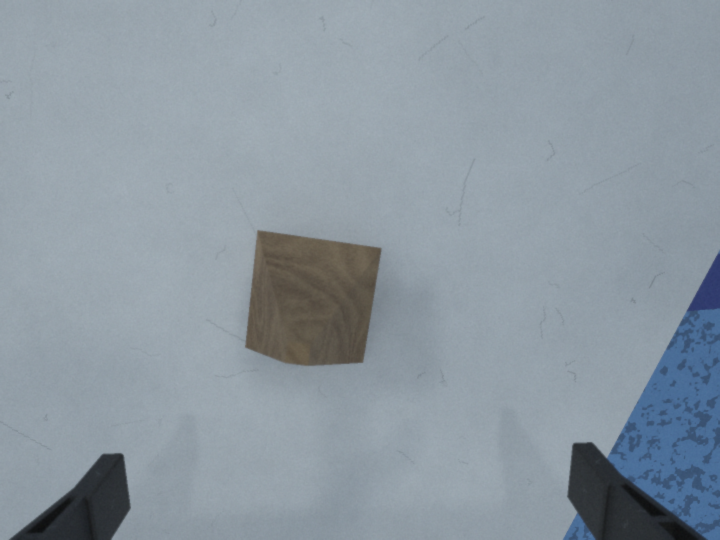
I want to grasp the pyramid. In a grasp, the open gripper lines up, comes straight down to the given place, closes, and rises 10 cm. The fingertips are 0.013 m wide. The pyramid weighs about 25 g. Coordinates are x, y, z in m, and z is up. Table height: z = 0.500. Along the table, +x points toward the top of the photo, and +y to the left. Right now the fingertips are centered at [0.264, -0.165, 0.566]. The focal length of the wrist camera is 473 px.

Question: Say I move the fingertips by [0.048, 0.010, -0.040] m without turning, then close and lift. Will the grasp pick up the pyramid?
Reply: No.

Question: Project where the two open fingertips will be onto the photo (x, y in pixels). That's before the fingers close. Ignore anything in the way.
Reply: [137, 259] and [494, 254]

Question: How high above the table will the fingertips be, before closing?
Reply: 0.026 m

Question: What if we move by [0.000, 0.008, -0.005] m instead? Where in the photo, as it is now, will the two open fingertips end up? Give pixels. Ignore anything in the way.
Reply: [104, 469] and [529, 459]

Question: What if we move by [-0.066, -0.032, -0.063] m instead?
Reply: [293, 519] and [558, 512]

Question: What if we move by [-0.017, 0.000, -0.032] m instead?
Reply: [178, 461] and [519, 453]
